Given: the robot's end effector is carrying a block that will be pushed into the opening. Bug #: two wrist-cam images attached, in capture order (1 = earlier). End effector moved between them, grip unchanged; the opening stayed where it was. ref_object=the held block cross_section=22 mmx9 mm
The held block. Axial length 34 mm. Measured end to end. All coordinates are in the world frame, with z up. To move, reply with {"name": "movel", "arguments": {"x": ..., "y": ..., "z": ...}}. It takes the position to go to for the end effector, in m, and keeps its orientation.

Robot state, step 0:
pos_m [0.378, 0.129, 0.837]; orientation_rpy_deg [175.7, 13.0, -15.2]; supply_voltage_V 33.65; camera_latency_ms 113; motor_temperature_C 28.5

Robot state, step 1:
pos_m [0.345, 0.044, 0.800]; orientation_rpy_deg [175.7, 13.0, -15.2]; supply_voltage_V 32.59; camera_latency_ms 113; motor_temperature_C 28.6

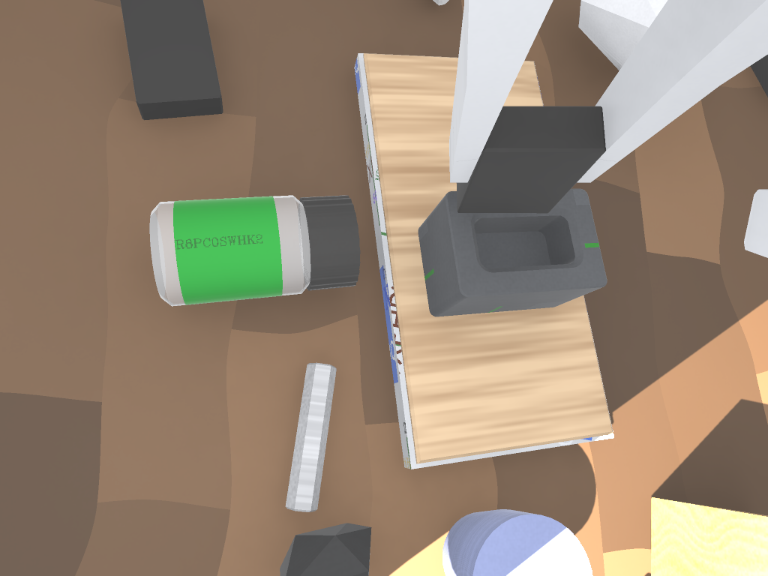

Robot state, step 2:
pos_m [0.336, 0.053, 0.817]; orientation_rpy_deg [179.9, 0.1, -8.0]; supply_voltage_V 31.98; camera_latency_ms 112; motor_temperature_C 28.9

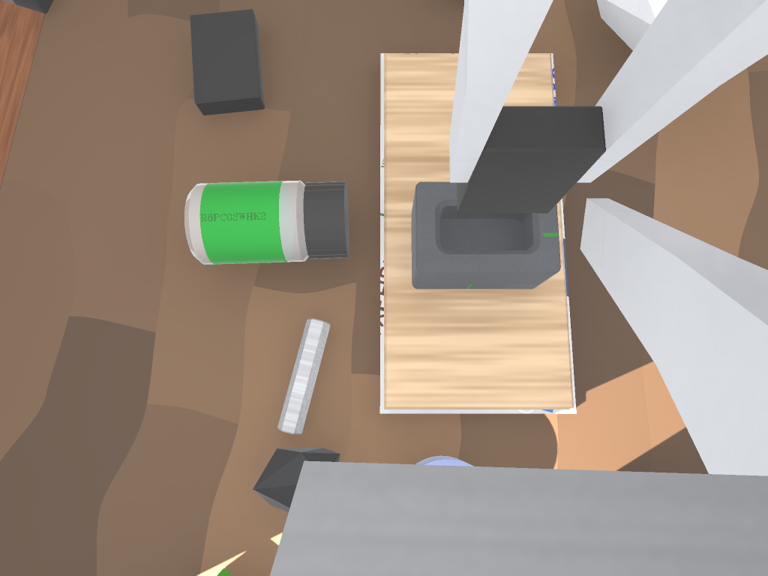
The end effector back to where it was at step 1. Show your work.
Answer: Now at [0.336, 0.053, 0.817]
Move by [0.009, -0.009, -0.017]
x: 0.336 + 0.009 = 0.345
y: 0.053 - 0.009 = 0.044
z: 0.817 - 0.017 = 0.800
Answer: {"name": "movel", "arguments": {"x": 0.345, "y": 0.044, "z": 0.800}}

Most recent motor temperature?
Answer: 28.9 C
